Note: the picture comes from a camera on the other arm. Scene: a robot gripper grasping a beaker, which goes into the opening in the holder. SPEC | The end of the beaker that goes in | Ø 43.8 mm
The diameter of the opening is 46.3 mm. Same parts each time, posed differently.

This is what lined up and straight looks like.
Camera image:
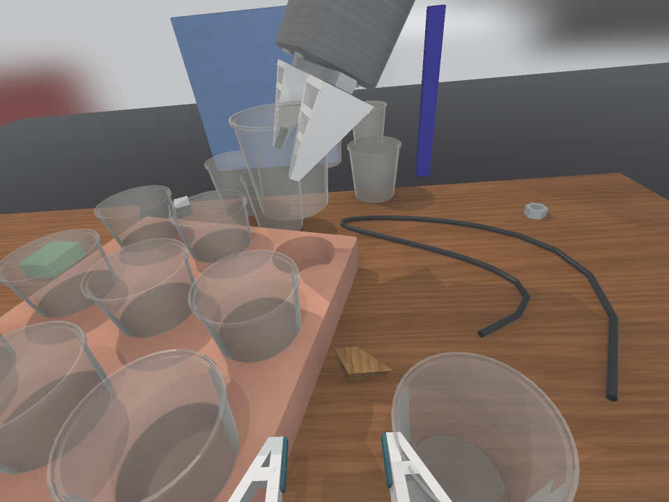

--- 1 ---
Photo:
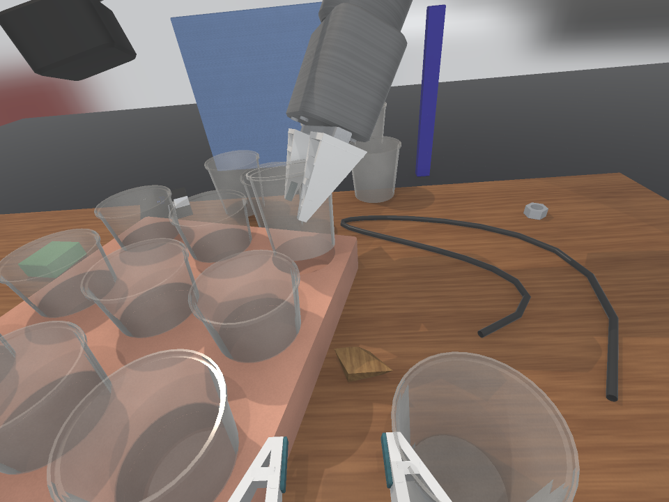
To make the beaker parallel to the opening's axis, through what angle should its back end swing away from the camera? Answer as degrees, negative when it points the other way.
-12.4
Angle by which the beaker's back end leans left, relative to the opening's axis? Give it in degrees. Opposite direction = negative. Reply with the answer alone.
+1.2
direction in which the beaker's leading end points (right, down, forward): [0.14, 0.90, 0.40]
